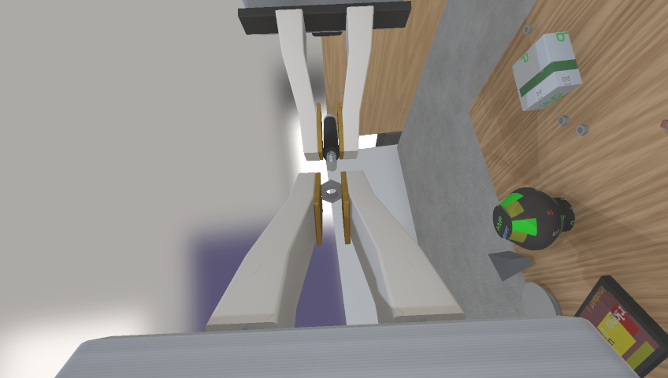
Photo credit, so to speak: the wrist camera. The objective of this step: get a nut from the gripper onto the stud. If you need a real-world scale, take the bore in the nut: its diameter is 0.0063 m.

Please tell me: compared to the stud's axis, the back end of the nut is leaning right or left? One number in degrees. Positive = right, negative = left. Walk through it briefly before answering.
Leading end at [331, 188]
10 mm back along its center line: [332, 200]
If it were straight, that would be at [331, 198]
The difference has a component of 1.2 px right
At about 2.12 px/mm, that's 1.2 / 2.12 = 0.6 mm
Its back end leans asin(0.6 / 10) = 3° that way, so its leading end points left
So: 3
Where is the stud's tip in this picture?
[331, 166]
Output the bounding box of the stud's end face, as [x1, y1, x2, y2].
[326, 162, 336, 171]
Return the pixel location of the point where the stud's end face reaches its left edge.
[326, 167]
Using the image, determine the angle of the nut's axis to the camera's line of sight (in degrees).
35°
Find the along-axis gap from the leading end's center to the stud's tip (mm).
23.4 mm
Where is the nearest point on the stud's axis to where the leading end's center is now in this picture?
[332, 185]
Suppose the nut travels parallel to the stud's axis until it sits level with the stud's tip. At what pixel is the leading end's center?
[330, 169]
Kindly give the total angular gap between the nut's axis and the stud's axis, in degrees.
8°
